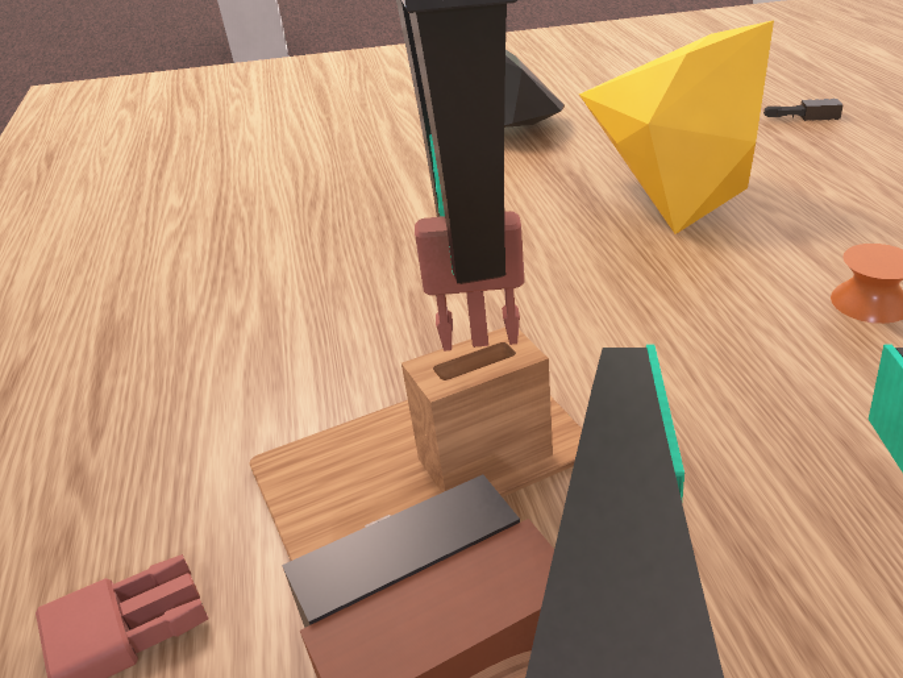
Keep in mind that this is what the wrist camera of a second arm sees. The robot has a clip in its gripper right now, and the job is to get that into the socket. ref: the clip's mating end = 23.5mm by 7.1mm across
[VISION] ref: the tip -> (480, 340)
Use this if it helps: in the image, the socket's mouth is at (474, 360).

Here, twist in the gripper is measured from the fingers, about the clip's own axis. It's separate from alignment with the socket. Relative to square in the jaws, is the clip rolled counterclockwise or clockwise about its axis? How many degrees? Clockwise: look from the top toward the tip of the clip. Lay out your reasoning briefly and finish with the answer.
Across its tip, its midline runs from (443, 344) to (516, 337)
Square in the fingers, that would run from (443, 347) to (515, 334)
So it's rolled about 8° clockwise
Answer: Clockwise, 8°
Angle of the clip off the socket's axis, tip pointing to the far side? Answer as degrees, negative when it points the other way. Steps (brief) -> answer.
If it were straight, the clip would be seen about 56° from end-on
It's seen about 56° from end-on
Its top leans 56 - 56 = 0°
Answer: 0
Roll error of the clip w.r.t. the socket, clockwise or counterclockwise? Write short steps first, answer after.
Across its tip, its midline runs from (443, 344) to (516, 337)
Matched to the socket, that would run from (446, 352) to (512, 329)
So it's rolled about 23° clockwise
Answer: Clockwise
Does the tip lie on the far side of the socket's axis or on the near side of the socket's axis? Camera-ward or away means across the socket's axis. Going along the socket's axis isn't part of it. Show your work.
Tip at (480, 340), socket at (474, 360)
Gap along the axis ≈ 11.2 mm
Pushed straight in, it lands at (483, 371)
Its miss has a component of 11.7 px to the near side
Scale that way ≈ 1.98 px/mm
Offset = 11.7 / 1.98 = 5.9 mm
Answer: Near side
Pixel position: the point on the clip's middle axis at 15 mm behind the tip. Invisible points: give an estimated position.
(475, 296)
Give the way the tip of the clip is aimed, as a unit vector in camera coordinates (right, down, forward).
[0.03, 0.79, 0.61]
